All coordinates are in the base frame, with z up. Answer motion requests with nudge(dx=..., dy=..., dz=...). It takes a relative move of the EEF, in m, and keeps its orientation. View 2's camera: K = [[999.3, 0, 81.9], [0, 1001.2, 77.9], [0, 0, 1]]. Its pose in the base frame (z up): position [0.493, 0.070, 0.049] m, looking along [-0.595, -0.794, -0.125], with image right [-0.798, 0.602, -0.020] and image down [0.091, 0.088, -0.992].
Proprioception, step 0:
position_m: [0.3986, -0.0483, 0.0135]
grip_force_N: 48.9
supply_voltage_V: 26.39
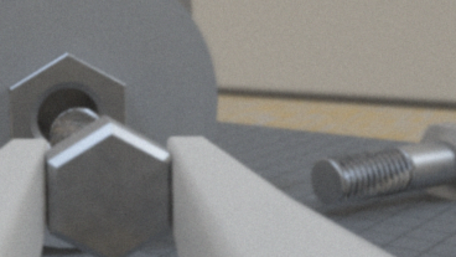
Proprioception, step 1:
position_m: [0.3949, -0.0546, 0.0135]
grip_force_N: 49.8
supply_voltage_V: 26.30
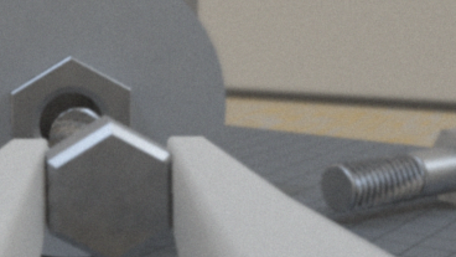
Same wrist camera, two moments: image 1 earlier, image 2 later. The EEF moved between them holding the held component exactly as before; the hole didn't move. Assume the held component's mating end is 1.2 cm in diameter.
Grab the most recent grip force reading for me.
49.8 N

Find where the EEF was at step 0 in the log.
[0.3986, -0.0483, 0.0135]
